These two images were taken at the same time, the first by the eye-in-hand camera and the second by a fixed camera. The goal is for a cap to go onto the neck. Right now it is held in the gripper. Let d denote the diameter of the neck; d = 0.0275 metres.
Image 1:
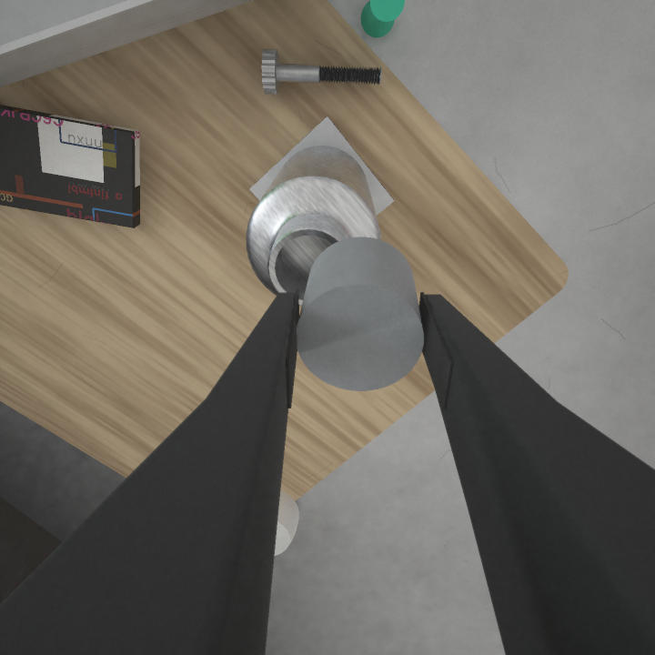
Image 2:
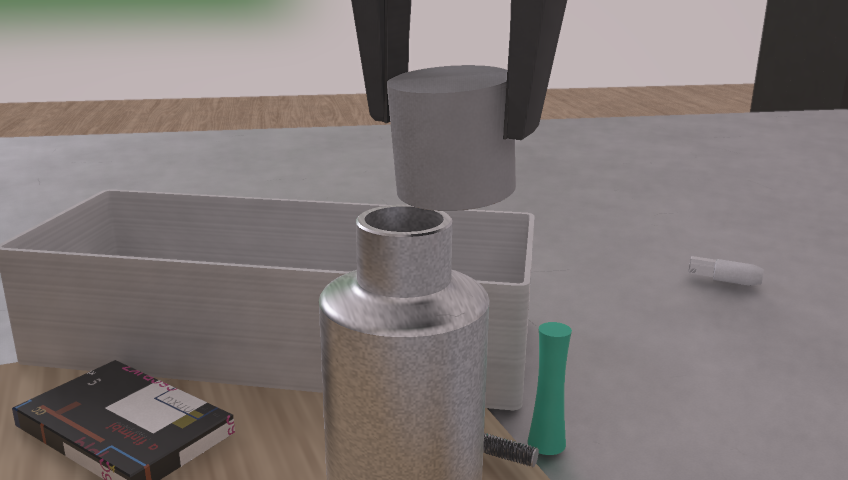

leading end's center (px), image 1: [360, 286]
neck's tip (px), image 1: [309, 269]
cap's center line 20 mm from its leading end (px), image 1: [359, 320]
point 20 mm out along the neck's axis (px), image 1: [305, 293]
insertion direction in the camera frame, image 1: [0.02, -0.45, 0.89]
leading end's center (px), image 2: [456, 189]
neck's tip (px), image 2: [404, 218]
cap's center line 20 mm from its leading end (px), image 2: [451, 116]
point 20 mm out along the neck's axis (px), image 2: [404, 149]
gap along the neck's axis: 11 mm
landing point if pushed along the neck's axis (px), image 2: [455, 228]
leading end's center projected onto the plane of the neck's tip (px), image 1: [359, 273]
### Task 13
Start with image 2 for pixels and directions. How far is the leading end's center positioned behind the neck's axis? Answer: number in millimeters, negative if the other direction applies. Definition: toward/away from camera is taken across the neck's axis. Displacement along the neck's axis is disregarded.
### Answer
-8
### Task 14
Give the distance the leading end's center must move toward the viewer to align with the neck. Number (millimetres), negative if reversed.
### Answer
-8
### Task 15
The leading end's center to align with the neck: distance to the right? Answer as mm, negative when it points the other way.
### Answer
-14
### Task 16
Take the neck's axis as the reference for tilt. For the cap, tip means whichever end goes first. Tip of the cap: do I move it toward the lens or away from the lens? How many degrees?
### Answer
Toward the lens, 3°
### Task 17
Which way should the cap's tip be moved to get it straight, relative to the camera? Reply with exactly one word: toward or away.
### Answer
toward
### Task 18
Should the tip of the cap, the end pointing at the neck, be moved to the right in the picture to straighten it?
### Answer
No
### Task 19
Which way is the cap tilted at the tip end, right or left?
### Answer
Right
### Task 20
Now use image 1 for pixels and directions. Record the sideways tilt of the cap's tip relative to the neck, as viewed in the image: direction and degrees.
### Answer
Right, 3°
